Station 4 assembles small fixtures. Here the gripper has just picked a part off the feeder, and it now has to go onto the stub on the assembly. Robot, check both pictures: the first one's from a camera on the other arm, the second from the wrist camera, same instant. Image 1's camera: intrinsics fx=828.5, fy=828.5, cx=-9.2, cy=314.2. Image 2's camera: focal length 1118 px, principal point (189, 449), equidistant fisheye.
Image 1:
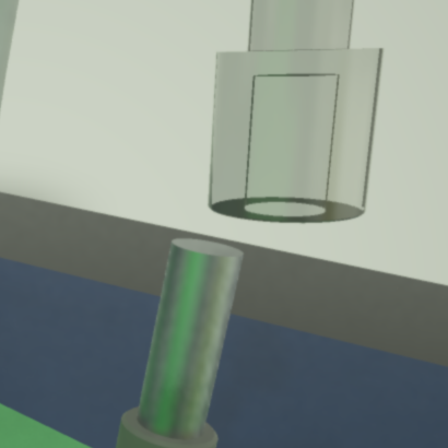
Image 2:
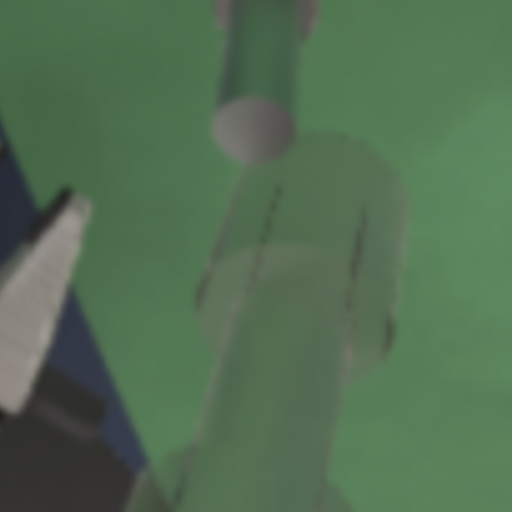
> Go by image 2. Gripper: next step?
Swing the part's rear end 7° to the right and 5° away from the viewer, pivoting on its leading end. Move the part 8.9 mm to the left and 5.4 mm toward the viewer. Then guide it straight on.
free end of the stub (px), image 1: (207, 247)
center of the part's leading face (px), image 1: (284, 208)
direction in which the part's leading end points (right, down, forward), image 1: [0.02, 0.95, 0.30]
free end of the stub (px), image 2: (254, 131)
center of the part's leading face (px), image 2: (321, 203)
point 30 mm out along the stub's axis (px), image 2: (237, 301)
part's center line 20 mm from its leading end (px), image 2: (296, 306)
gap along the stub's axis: 7.1 mm
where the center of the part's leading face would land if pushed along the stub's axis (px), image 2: (322, 168)
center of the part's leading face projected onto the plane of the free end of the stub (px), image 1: (273, 254)
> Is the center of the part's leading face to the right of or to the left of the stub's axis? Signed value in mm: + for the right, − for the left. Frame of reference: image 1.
9.6
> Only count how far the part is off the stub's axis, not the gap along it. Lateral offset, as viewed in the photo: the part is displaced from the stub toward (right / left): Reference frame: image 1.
Right
